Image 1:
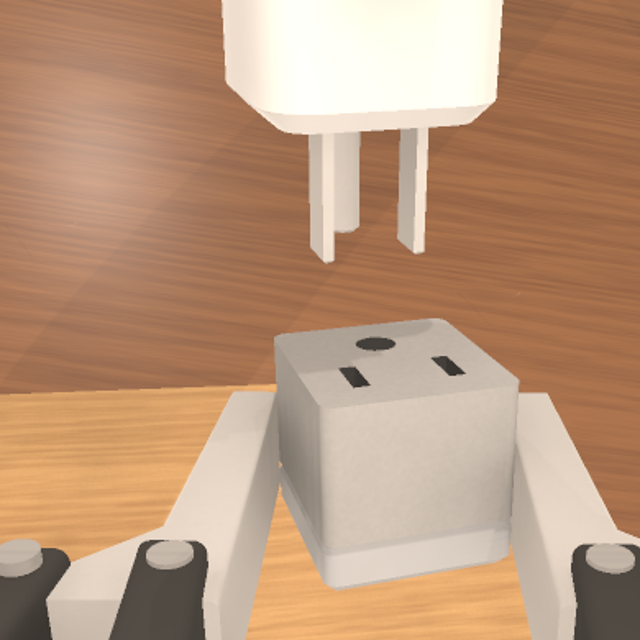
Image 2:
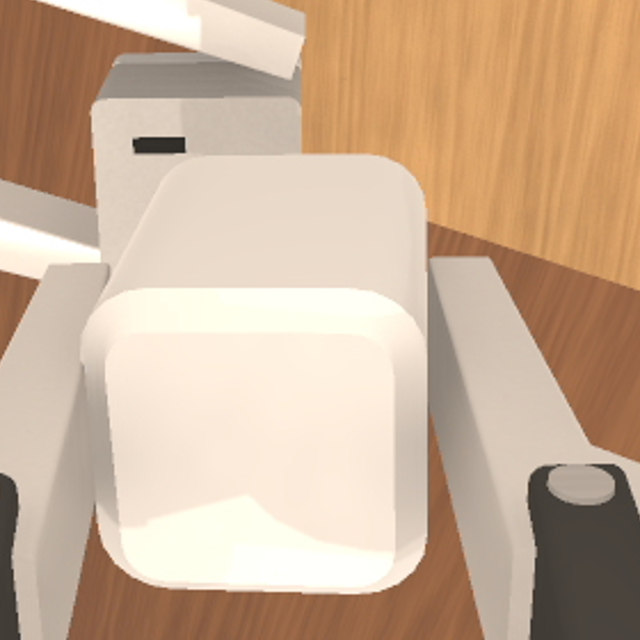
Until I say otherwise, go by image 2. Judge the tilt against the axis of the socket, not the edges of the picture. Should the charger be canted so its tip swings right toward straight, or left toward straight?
Left
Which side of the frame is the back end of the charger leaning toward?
Left
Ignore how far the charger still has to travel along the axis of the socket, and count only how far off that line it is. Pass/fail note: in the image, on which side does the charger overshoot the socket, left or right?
Right
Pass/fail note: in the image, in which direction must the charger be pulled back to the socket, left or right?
Left
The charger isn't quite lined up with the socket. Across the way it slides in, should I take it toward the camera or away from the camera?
away
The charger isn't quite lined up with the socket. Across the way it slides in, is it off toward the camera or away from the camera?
toward
